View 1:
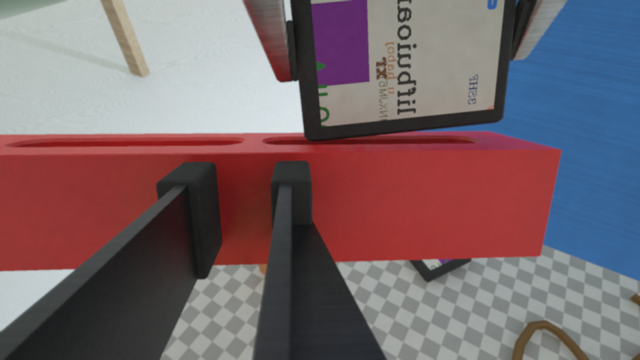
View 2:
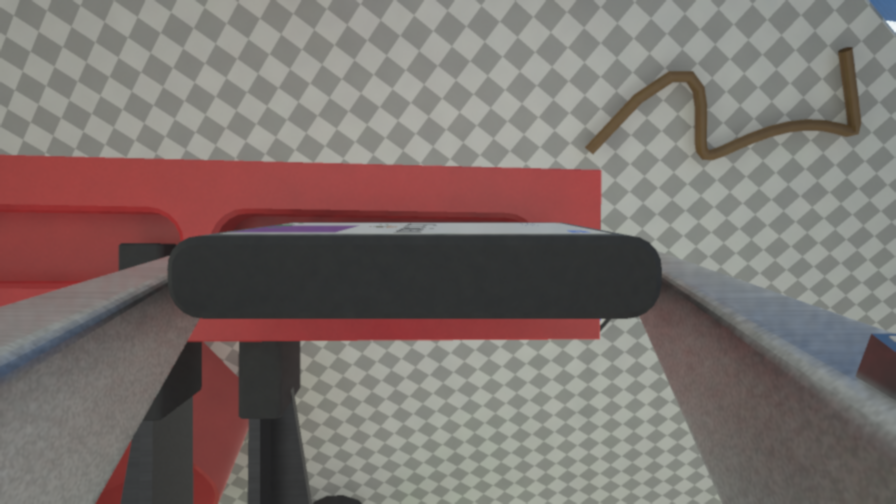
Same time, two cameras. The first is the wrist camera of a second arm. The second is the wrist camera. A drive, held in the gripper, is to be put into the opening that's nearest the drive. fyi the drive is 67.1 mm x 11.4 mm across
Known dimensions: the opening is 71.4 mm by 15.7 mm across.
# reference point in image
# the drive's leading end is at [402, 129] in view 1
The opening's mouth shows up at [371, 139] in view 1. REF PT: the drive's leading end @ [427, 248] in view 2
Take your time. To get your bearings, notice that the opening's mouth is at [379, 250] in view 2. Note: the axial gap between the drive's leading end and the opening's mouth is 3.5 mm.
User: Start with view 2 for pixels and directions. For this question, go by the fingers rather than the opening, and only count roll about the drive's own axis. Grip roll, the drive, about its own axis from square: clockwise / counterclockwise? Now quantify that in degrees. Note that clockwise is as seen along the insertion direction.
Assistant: 0 degrees
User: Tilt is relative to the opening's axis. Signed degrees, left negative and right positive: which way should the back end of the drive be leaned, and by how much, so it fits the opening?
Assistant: +6°
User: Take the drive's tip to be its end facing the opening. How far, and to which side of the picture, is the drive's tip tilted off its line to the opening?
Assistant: 6° to the right
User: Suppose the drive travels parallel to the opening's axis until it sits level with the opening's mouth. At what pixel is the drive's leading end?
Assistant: [426, 248]
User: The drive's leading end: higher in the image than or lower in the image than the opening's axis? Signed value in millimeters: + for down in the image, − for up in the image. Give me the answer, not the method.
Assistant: -0.5
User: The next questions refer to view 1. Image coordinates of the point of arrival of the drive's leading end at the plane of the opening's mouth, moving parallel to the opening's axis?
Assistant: [402, 139]
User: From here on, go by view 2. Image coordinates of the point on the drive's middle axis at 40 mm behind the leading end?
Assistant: [417, 271]
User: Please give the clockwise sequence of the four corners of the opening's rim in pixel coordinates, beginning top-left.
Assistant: [215, 212], [534, 217], [533, 285], [214, 284]
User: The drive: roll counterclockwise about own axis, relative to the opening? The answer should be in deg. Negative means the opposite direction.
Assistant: 1
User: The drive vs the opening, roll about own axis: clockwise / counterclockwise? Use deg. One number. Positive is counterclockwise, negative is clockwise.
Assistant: 1
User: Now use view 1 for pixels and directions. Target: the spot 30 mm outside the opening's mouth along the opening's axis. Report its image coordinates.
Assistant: [375, 44]
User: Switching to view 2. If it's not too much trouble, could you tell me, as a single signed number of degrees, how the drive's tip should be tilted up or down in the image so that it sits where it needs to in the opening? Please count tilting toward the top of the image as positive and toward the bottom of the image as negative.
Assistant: -5°
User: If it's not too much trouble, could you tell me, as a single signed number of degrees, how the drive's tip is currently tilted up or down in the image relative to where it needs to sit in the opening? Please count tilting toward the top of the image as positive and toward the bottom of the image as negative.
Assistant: +5°
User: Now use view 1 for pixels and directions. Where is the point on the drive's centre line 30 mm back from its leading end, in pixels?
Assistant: [403, 33]
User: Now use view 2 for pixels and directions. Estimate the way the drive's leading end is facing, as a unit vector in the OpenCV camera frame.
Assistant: [0.00, -0.09, 1.00]
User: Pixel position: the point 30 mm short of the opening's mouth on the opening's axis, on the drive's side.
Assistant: [373, 249]
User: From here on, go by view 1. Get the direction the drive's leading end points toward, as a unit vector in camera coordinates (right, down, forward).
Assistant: [0.09, 0.92, 0.37]
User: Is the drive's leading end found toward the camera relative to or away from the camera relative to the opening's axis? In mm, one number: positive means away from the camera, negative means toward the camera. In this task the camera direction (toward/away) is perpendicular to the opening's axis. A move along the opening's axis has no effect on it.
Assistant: 3.3
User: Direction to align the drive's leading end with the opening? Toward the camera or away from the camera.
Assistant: Toward
